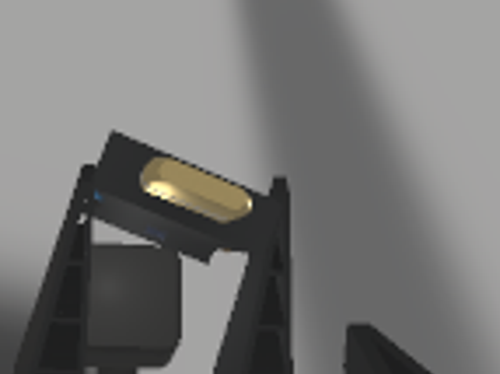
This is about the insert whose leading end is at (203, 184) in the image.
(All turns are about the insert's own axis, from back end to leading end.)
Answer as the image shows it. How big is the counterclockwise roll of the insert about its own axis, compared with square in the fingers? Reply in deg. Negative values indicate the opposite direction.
-19
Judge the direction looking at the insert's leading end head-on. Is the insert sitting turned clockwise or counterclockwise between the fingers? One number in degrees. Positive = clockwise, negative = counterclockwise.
19
